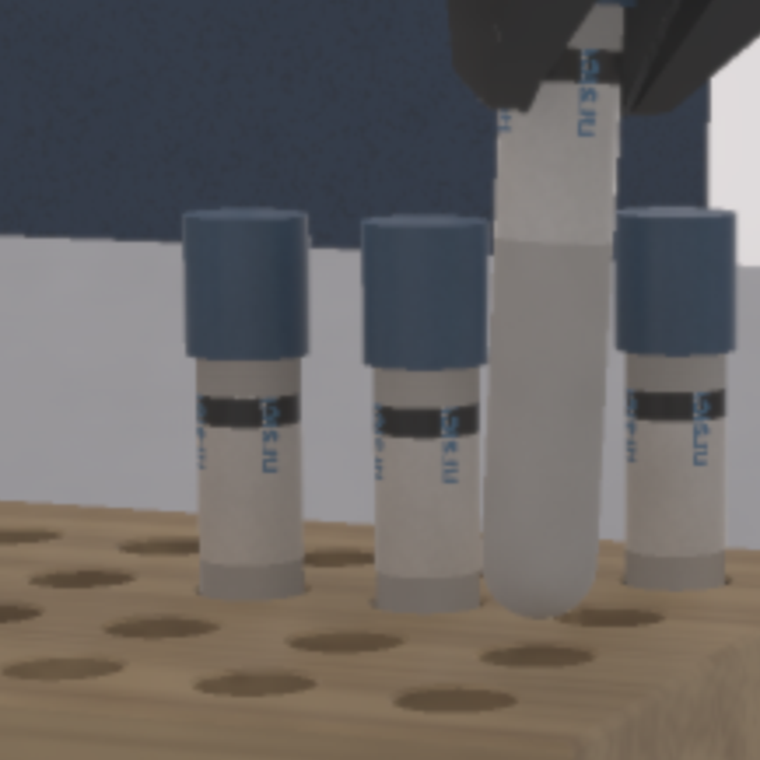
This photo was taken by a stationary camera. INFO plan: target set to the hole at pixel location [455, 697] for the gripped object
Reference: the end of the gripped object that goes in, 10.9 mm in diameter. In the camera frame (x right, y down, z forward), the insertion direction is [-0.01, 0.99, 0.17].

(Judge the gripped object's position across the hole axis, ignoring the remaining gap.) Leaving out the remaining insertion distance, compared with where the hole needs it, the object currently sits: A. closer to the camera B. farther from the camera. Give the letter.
B
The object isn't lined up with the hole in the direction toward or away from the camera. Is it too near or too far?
Too far
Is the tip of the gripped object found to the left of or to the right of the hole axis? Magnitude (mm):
7.5 mm right
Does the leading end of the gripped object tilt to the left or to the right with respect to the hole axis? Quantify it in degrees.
3 deg left
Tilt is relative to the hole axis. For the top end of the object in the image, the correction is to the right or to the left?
left
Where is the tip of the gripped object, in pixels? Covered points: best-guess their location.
(536, 617)
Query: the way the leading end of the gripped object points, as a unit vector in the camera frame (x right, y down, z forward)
[-0.06, 0.99, 0.12]
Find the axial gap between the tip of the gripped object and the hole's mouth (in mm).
6.3
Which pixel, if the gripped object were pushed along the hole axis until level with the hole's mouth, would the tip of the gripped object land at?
(536, 683)
